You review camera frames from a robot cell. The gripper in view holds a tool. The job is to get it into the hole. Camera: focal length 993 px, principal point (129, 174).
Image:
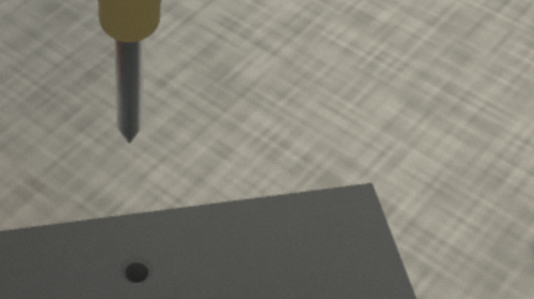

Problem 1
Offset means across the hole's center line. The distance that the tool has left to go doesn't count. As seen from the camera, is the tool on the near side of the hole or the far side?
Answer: far

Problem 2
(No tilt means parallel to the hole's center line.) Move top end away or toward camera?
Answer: away

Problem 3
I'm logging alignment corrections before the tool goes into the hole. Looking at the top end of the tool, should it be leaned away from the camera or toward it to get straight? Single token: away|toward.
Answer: away

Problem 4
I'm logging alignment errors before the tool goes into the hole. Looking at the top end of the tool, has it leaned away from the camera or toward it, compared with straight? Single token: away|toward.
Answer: toward
